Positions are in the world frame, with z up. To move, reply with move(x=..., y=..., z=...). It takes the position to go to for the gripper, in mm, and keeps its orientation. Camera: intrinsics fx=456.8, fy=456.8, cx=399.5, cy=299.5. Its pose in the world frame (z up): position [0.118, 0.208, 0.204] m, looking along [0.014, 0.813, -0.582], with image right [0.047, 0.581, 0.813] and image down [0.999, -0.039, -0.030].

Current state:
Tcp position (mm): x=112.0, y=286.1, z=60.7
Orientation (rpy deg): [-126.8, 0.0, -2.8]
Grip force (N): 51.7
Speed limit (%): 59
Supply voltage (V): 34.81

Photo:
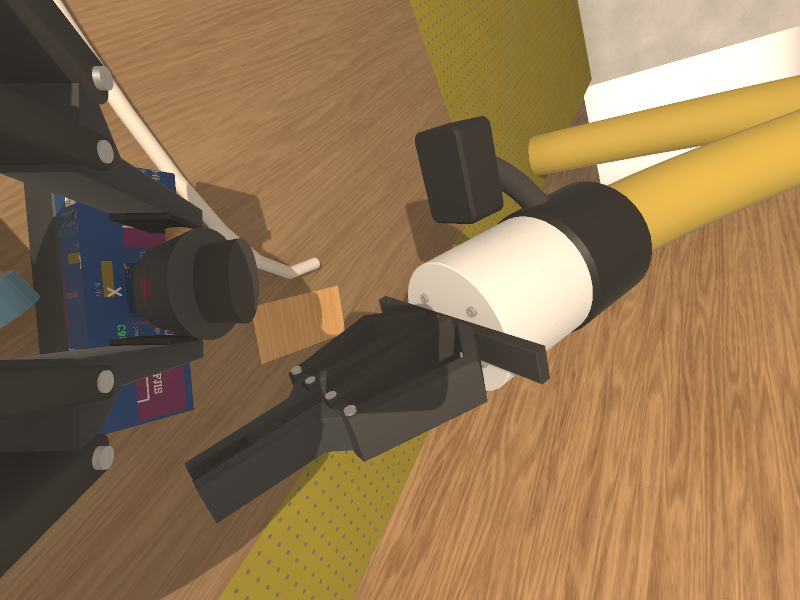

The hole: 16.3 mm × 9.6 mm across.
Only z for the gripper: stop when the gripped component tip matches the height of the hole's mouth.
move(x=112.0, y=286.1, z=59.8)

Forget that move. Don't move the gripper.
move(x=112.0, y=286.1, z=60.7)
